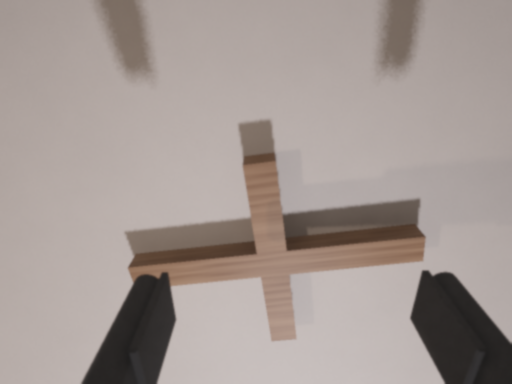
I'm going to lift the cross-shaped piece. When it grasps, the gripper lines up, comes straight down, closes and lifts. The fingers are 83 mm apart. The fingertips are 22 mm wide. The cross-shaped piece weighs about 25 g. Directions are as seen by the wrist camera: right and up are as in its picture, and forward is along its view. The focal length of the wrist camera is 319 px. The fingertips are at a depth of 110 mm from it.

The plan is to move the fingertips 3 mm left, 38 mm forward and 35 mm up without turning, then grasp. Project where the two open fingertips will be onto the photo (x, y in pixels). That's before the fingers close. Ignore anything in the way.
(187, 193) and (366, 191)

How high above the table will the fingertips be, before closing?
8 mm

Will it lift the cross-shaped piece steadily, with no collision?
Yes

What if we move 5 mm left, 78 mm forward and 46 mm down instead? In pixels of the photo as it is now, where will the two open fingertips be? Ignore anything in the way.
(198, 330) and (339, 329)

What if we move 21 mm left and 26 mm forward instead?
(138, 276) and (333, 275)

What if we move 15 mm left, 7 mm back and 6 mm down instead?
(121, 321) and (379, 319)
